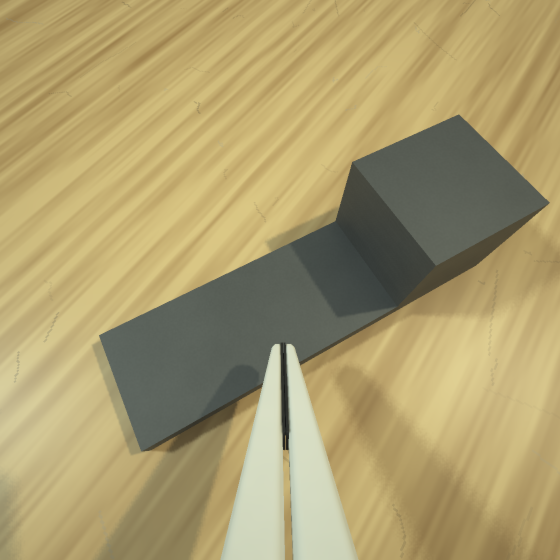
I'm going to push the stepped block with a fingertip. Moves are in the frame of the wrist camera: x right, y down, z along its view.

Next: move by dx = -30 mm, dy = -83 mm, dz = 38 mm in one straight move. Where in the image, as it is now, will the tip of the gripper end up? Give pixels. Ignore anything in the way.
(211, 132)

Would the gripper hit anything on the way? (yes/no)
no

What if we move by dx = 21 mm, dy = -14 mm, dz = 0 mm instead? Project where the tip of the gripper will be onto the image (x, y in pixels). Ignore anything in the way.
(351, 307)

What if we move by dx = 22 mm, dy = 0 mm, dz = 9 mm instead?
(347, 345)

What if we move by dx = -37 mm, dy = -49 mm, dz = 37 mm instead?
(193, 214)

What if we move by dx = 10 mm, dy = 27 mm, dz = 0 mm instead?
(313, 436)

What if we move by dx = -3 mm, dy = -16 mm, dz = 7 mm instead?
(274, 299)
